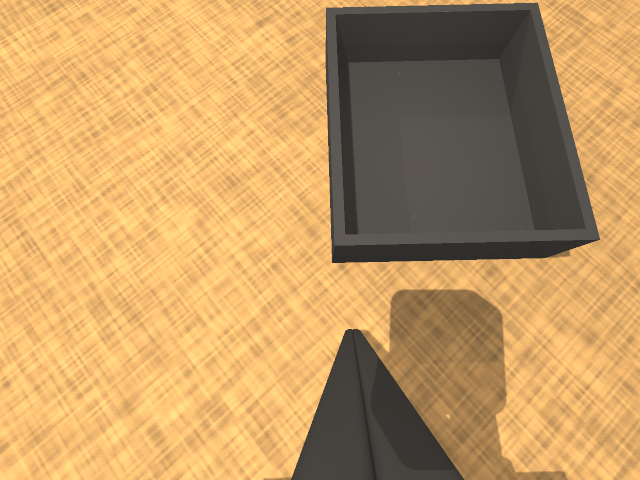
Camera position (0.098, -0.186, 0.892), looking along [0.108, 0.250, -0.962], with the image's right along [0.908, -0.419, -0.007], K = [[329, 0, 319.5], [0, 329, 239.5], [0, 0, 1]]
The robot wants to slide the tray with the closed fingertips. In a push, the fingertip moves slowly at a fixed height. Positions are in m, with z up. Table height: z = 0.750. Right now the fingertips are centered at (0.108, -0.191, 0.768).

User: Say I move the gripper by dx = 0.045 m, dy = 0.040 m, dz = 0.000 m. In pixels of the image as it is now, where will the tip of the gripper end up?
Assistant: (409, 192)

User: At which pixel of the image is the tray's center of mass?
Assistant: (431, 138)

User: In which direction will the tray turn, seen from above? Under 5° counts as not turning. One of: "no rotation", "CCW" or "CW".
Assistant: no rotation
